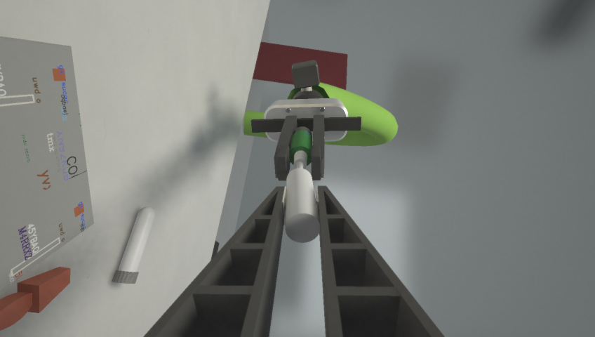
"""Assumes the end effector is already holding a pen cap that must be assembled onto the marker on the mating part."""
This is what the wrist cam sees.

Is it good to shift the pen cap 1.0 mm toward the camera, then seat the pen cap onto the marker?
Not yet. That move goes the wrong way. Tilt the pen cap's back end 4° left, pivoting on its leading end. Move the pen cap 1.0 mm away from the camera. Then push it straight on.
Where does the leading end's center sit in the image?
[299, 179]
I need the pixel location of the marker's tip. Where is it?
[299, 171]
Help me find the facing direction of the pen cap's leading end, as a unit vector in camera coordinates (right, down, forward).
[-0.01, -0.37, 0.93]
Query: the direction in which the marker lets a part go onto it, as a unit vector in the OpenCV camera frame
[0.05, -0.37, 0.93]
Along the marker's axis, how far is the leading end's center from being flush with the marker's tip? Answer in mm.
13.1 mm
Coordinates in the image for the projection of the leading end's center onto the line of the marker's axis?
[298, 181]
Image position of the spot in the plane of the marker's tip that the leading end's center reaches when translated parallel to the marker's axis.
[300, 169]
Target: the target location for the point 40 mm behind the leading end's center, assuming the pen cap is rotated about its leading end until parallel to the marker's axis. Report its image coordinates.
[296, 222]
